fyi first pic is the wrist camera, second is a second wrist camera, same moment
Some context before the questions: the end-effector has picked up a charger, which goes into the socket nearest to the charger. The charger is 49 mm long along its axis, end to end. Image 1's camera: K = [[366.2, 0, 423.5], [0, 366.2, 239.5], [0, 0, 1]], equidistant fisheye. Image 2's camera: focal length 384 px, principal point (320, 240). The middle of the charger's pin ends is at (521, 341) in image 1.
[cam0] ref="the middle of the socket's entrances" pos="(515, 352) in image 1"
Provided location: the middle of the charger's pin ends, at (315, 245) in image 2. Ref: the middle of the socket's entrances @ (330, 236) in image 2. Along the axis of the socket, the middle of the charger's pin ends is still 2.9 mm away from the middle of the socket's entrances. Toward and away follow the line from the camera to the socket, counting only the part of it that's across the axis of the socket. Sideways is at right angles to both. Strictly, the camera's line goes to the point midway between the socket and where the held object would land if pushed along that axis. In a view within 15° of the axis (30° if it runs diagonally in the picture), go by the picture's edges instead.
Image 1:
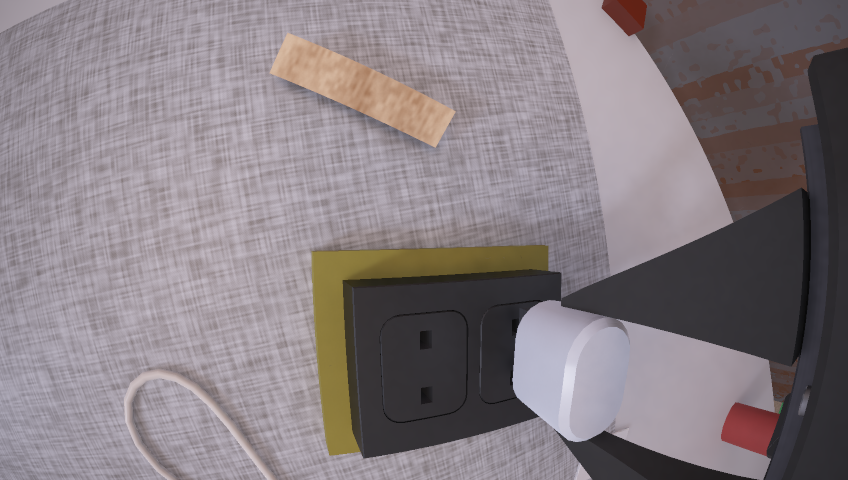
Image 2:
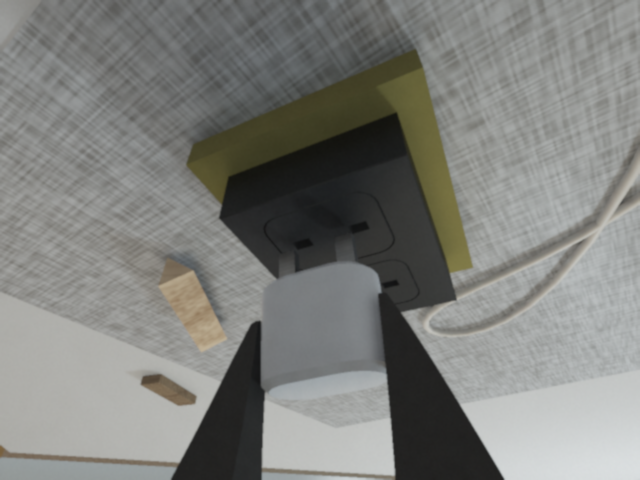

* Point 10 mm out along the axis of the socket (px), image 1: (530, 359)
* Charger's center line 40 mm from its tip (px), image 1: (582, 375)
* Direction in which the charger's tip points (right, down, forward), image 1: [-0.24, -0.03, 0.97]
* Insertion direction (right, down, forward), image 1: [-0.36, 0.00, 0.93]
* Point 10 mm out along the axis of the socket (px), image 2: (330, 257)
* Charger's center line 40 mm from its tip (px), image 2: (325, 354)
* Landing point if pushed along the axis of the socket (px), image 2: (315, 239)
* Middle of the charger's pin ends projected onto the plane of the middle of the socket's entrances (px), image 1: (517, 339)
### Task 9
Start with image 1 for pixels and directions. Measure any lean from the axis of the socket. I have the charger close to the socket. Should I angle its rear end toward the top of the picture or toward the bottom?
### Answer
Top
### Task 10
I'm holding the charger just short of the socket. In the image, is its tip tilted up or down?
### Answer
Up
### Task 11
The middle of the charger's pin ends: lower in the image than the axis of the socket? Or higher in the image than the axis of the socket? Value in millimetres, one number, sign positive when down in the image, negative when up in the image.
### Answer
-5
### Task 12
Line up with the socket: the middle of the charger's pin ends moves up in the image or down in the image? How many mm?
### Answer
Down, 5 mm
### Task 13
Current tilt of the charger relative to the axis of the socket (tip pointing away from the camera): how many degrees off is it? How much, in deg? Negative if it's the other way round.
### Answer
5.3
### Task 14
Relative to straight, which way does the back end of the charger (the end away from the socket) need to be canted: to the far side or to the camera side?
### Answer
Far side
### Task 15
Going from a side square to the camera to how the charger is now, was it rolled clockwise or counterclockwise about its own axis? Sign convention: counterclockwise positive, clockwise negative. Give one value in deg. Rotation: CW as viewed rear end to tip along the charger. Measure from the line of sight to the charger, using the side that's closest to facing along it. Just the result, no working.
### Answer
31.5
